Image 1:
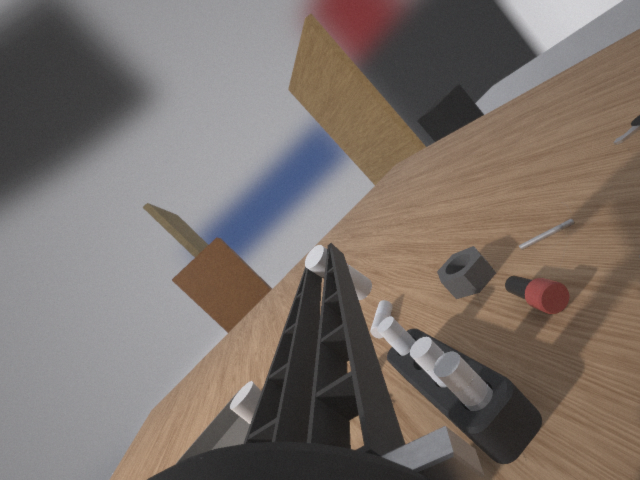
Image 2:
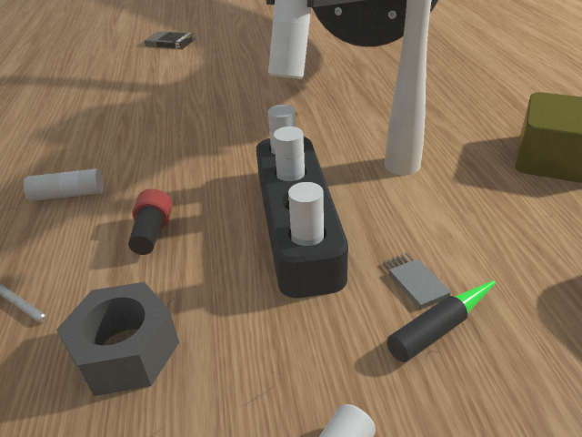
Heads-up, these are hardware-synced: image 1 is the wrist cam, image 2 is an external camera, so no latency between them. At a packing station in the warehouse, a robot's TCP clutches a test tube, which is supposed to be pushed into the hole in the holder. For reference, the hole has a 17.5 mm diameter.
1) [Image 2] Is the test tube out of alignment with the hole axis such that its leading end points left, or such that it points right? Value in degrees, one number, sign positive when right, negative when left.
-10
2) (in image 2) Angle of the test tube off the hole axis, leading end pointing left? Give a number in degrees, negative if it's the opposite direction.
10
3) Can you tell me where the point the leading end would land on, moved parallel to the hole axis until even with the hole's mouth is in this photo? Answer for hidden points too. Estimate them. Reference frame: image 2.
[292, 196]
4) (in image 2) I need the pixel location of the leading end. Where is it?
[285, 76]
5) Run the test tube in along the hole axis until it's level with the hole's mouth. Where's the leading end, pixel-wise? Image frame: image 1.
[429, 357]
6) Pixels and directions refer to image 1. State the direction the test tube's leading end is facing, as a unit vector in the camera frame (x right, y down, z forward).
[0.72, 0.51, 0.48]
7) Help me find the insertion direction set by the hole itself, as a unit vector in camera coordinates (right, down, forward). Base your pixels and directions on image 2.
[0.05, 0.78, 0.63]
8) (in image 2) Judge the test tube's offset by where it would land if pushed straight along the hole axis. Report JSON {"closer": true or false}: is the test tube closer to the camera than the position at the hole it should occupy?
{"closer": false}
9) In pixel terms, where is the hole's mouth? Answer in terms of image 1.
[424, 358]
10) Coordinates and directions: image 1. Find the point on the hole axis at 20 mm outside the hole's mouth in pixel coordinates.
[403, 337]
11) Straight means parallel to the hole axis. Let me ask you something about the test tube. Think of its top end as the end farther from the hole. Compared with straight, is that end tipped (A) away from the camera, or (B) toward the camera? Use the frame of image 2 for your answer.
A
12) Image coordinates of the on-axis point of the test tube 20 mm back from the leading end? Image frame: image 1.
[341, 274]
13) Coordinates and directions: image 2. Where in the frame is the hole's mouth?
[298, 200]
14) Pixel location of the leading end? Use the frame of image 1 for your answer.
[363, 289]
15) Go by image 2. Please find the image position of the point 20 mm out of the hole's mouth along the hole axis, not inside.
[296, 165]
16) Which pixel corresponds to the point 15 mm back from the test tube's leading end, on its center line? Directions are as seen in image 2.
[289, 39]
